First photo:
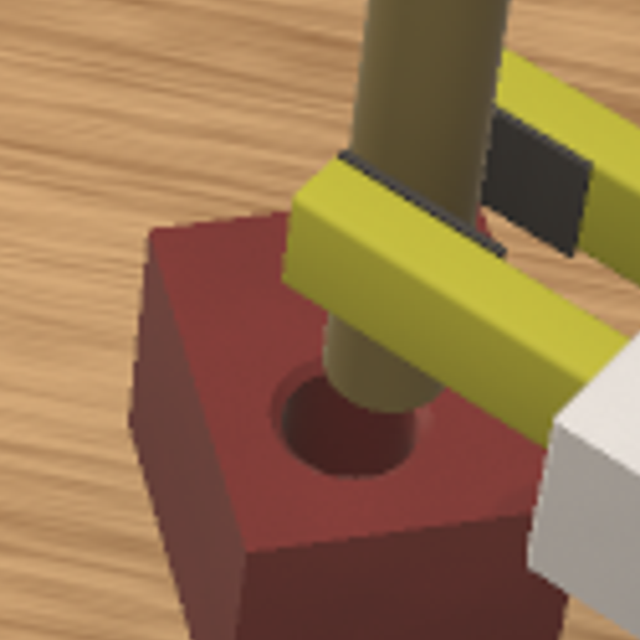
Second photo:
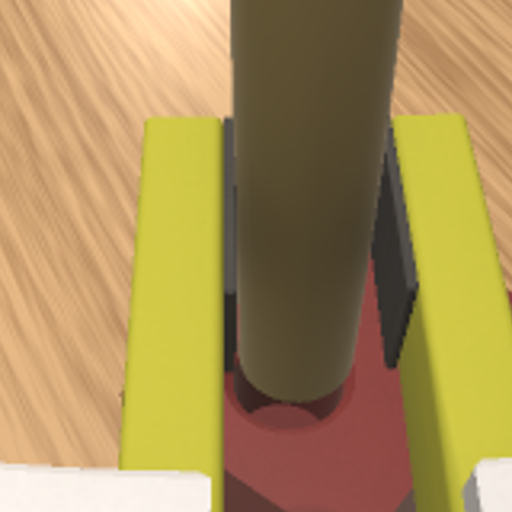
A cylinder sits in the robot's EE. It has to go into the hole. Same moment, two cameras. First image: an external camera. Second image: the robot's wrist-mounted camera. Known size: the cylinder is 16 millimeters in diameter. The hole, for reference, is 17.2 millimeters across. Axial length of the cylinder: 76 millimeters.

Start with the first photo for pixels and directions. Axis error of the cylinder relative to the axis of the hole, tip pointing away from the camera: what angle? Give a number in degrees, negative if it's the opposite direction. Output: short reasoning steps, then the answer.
Tip at (387, 361)
50 mm back along its center line: (426, 88)
If it were straight, that would be at (432, 82)
The difference has a component of 6.8 px towards the camera
At about 6.34 px/mm, that's 6.8 / 6.34 = 1.1 mm
Its rear end leans asin(1.1 / 50) = 1° that way, so its tip points away from the camera
Final answer: 1
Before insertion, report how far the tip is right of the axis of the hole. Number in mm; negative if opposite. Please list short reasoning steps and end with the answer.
Tip at (387, 361), hole at (351, 416)
Gap along the axis ≈ 13.9 mm
Pushed straight in, it lands at (376, 432)
Its miss has a component of 27.6 px right
Scale that way ≈ 8.06 px/mm
Offset = 27.6 / 8.06 = 3.4 mm
Final answer: 3.4
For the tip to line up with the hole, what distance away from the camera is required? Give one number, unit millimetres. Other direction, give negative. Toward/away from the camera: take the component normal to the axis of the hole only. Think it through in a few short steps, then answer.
The first photo: tip at (387, 361), hole at (351, 416)
The second photo: tip at (296, 352), hole at (289, 375)
Let g be the gap along the axis, d the offset away from the first photo's camera, and s the offset to the right in the first photo
s ≈ 3.4 mm
In the first photo it looks 7.4 mm out along the axis: 0.64 g + 0.77 d = 7.4
In the second photo it looks 0.6 mm across the axis (right is positive): 0.79 d + 0.61 s = 0.6
Solving: g = 13.8 mm, d = -1.9 mm
Final answer: 1.9
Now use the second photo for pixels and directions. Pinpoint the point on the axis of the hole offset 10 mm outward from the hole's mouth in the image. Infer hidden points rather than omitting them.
(293, 343)
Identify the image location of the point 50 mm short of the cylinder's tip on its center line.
(311, 99)
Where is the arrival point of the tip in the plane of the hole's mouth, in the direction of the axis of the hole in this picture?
(291, 397)
